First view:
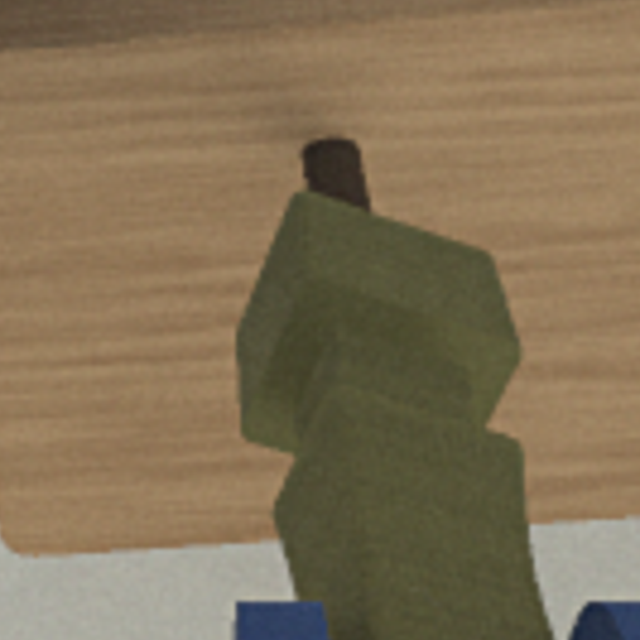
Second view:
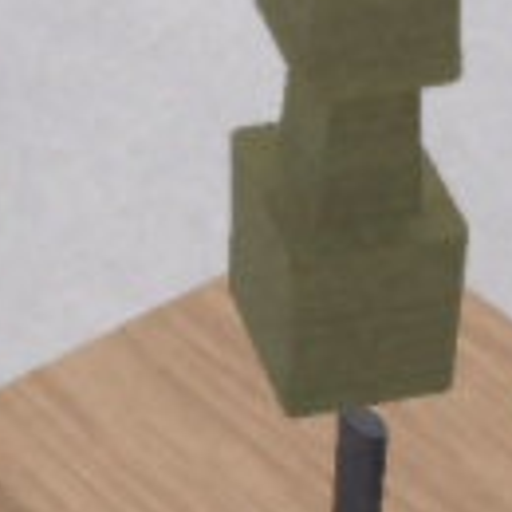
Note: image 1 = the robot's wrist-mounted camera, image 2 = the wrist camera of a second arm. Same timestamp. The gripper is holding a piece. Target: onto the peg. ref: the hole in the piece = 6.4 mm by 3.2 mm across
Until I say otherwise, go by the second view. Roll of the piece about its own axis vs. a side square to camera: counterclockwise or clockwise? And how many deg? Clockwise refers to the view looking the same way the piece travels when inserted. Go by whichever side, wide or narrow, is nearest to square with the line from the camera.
20° counterclockwise

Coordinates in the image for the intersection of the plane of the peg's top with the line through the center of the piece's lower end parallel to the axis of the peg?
(333, 434)

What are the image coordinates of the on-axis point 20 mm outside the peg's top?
(376, 234)

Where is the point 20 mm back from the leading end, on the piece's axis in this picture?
(350, 138)

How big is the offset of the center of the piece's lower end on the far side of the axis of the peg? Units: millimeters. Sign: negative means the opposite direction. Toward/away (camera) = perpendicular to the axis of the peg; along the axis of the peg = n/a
-2

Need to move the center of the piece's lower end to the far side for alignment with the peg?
Yes

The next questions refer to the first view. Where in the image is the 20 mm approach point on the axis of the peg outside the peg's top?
(371, 389)

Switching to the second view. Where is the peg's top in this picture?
(363, 418)

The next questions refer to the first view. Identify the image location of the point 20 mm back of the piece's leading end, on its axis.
(384, 419)

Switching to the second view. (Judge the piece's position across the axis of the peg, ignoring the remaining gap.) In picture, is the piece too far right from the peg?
No

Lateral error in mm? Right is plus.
-3 mm

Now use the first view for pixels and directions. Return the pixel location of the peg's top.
(352, 278)

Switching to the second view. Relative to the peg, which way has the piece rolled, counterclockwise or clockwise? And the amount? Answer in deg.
24° clockwise

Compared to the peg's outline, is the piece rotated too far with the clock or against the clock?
with

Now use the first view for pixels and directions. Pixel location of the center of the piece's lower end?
(362, 297)

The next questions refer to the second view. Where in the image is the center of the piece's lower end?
(338, 339)

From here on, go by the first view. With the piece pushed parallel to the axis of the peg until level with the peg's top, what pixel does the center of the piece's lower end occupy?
(352, 242)
